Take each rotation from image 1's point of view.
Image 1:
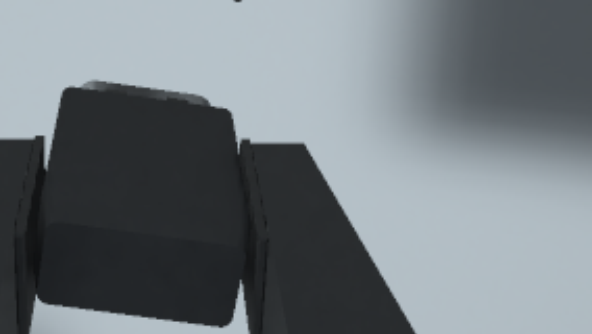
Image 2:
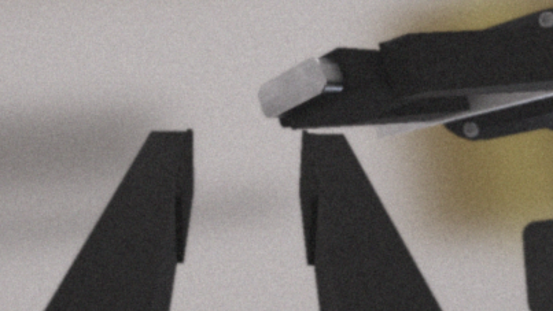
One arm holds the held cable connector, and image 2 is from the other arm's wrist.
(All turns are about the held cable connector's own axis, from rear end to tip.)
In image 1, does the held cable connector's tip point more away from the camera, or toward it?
Away
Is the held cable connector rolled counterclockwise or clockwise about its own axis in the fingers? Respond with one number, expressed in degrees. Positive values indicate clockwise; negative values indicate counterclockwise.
8
